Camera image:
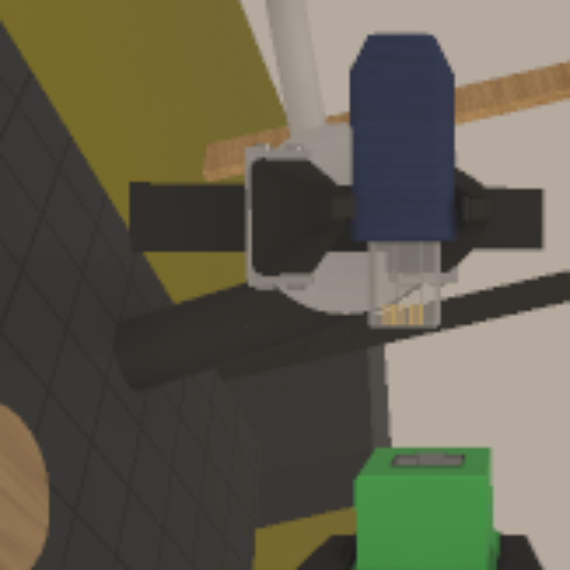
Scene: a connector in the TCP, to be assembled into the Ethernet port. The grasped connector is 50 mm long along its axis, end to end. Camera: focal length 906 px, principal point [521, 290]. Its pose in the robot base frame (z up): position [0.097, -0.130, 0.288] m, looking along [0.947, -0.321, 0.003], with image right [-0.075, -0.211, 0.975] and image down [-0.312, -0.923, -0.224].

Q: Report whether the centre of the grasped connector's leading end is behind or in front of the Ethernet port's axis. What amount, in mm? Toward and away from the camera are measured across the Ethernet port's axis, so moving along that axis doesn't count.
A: Can't tell exactly from this view: probably between 4.0 mm in front and 8.0 mm behind. I'd look again from closer, or from another side.

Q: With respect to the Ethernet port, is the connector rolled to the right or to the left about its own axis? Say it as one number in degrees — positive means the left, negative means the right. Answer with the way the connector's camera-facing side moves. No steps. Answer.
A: 2

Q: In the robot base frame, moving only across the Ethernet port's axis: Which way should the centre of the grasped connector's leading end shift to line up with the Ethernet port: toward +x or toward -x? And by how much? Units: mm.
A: Can't tell exactly from this view: somewhere between 4.0 mm -x and 7.0 mm +x. A closer look or another angle would help.

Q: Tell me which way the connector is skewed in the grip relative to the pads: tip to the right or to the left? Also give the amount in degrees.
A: 0°

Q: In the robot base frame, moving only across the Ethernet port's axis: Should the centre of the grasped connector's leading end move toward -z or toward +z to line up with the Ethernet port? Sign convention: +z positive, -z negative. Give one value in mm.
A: 3.7

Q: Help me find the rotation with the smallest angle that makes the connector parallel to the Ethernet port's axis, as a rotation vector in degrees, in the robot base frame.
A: [0, 0, 0]

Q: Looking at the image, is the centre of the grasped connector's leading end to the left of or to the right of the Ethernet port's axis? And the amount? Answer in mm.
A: 3.9 mm left

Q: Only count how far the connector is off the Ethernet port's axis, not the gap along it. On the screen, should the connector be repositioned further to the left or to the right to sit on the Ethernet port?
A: It should be repositioned further to the right.

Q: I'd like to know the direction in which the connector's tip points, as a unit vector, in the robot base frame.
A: [-0.25, -0.94, -0.22]
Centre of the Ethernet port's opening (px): [428, 460]
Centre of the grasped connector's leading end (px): [405, 325]
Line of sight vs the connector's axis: 84°
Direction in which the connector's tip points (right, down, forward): [0.00, 1.00, 0.06]
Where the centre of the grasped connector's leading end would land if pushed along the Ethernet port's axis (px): [406, 462]
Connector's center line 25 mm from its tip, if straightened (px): [404, 184]
